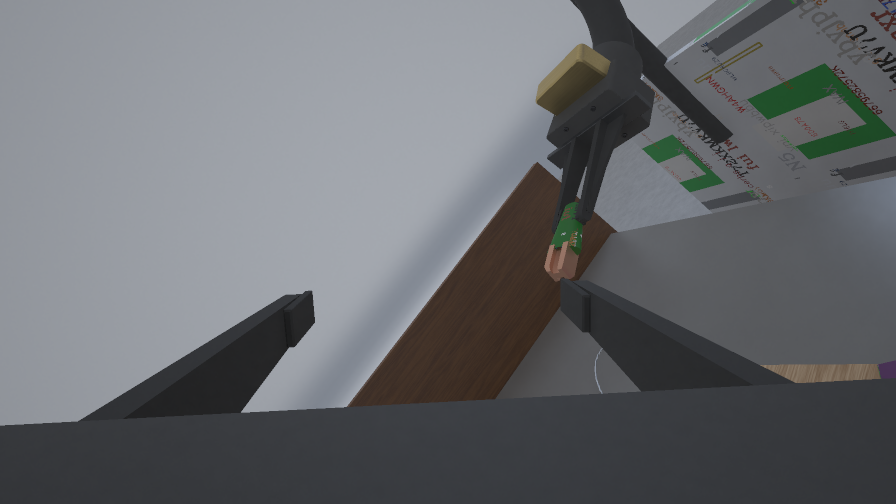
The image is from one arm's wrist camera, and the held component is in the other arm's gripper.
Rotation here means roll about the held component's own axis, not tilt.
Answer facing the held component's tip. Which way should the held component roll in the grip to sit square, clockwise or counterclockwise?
counterclockwise
